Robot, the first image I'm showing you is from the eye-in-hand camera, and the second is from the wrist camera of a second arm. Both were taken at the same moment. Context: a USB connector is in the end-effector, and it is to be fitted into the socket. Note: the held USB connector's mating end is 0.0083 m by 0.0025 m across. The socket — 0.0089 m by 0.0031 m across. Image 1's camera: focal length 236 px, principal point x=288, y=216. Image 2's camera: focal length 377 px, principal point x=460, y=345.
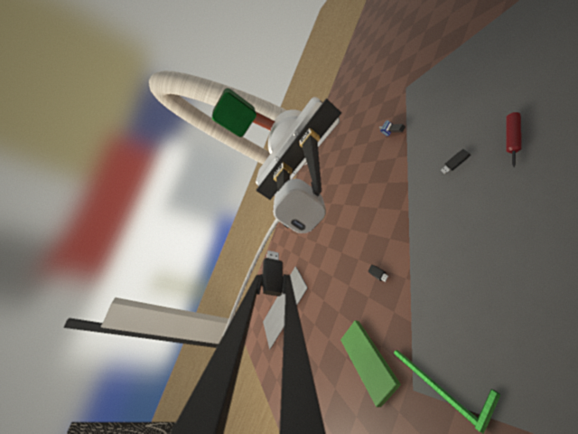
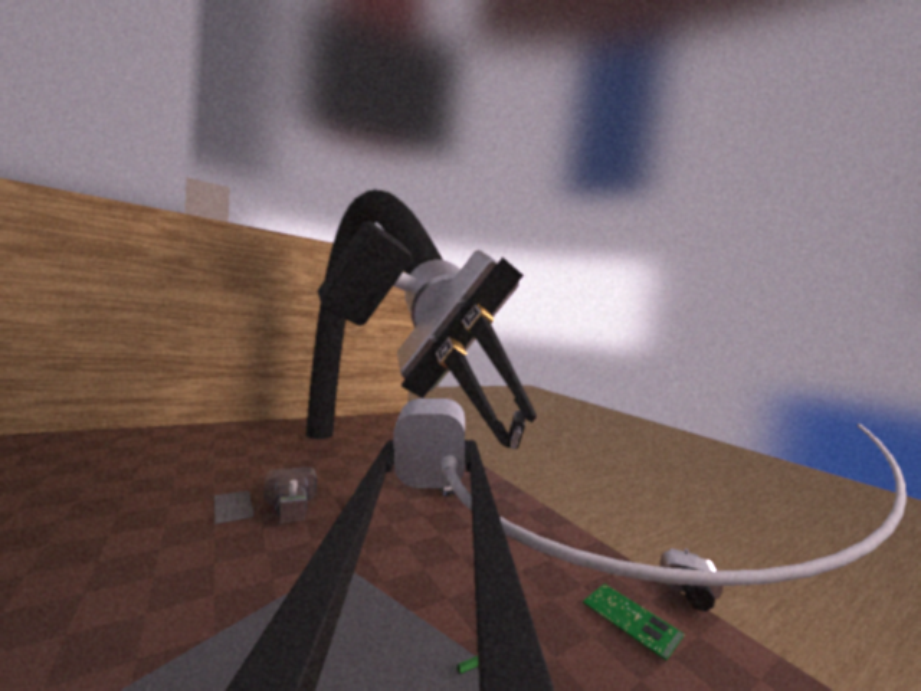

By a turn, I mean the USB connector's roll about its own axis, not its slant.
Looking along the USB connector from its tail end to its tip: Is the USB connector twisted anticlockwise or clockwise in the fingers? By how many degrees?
clockwise, 24°
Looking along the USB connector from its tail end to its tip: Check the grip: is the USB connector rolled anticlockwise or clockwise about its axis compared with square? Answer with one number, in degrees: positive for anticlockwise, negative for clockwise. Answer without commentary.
-24
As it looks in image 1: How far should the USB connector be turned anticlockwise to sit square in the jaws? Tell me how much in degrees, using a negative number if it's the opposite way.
24
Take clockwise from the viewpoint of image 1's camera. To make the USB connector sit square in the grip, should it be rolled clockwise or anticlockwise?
anticlockwise
